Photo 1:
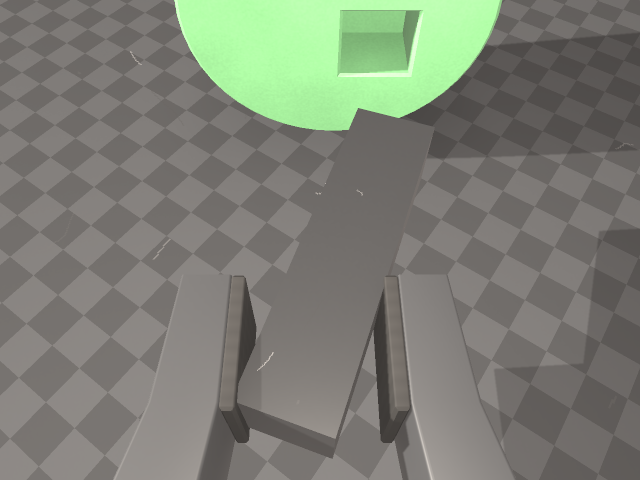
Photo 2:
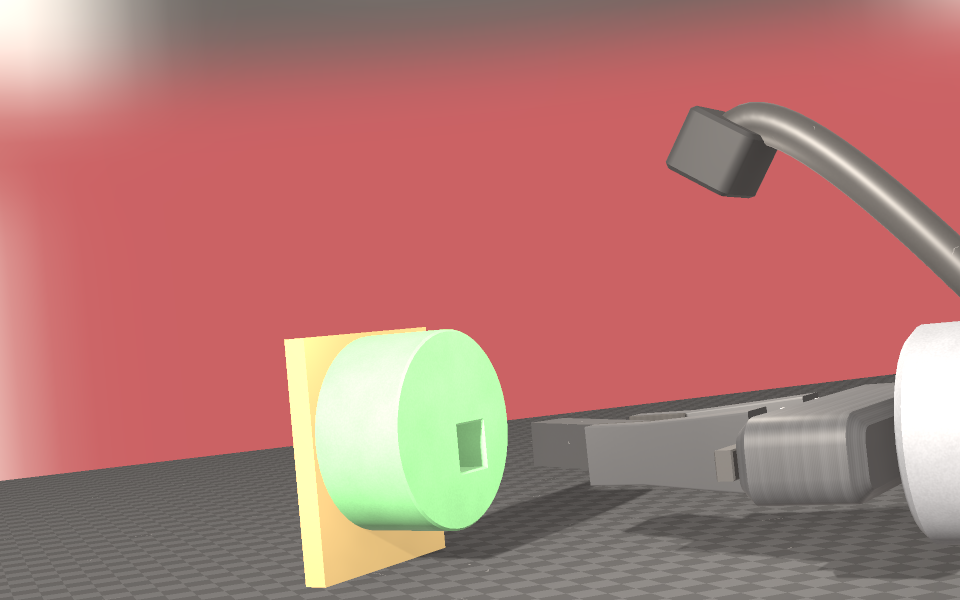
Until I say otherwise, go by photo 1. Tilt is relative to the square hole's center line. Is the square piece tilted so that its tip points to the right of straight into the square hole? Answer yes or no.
yes
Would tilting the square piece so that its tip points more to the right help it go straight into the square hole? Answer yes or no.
no
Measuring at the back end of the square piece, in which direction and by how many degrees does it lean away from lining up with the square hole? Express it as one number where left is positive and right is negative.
+19°
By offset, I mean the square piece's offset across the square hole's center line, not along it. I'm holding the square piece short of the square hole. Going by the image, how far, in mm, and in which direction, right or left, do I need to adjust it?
0.7 mm, left
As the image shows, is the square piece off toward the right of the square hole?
Yes
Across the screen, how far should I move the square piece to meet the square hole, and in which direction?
0.7 mm to the left
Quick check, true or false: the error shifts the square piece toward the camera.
True
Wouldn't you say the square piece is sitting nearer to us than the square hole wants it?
Yes
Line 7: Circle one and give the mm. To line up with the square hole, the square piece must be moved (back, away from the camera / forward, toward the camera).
Back, away from the camera, 0.7 mm
